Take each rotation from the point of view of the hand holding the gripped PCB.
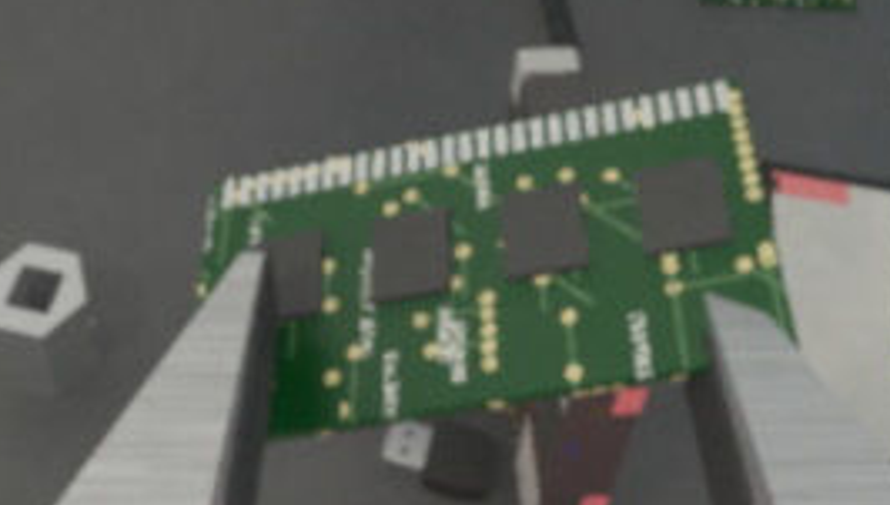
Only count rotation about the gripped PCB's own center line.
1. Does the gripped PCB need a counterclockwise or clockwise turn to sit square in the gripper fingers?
Clockwise
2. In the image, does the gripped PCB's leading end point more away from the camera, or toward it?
Away
